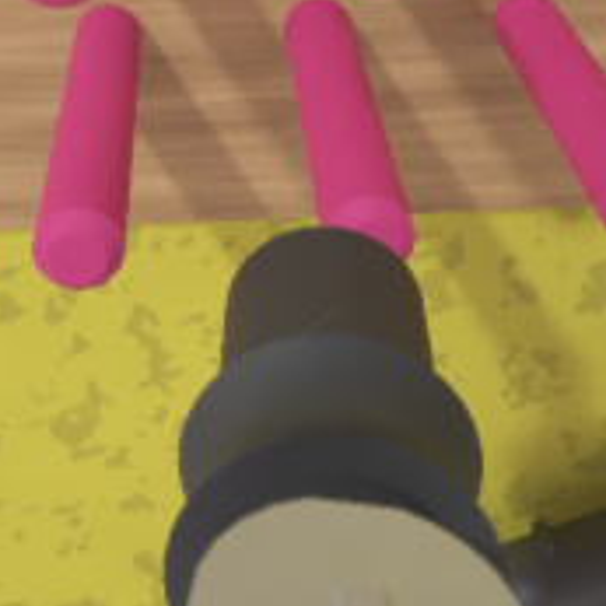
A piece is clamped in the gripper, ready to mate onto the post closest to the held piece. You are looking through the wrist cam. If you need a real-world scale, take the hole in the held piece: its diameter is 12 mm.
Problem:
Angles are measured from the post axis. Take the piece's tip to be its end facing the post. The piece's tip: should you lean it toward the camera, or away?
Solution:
toward

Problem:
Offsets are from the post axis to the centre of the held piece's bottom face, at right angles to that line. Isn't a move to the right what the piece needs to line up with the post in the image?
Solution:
Yes

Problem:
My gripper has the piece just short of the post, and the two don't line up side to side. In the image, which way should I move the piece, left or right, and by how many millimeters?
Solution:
Right, 6.7 mm

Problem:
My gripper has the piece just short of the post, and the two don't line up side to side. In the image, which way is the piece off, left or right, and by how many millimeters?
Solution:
Left, 6.7 mm

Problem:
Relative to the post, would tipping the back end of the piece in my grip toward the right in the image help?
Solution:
Yes

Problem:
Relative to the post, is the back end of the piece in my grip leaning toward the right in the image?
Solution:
No
